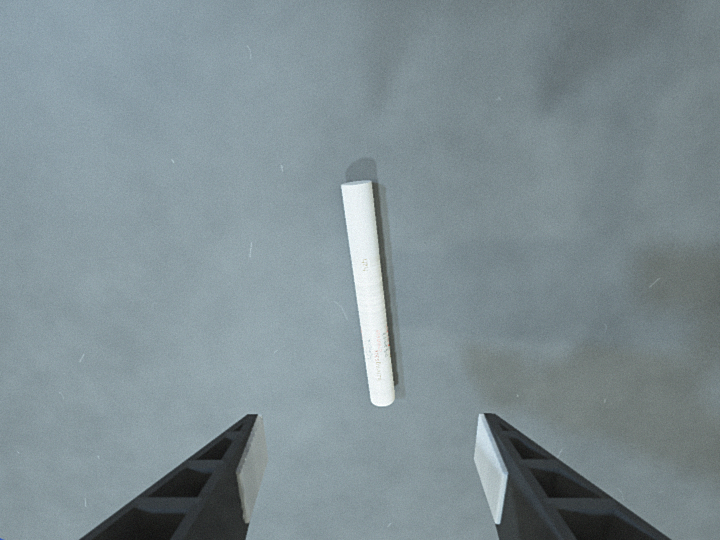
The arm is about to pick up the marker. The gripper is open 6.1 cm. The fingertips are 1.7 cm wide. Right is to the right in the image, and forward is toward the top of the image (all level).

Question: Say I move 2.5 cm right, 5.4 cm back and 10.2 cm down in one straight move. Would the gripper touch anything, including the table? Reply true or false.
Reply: false
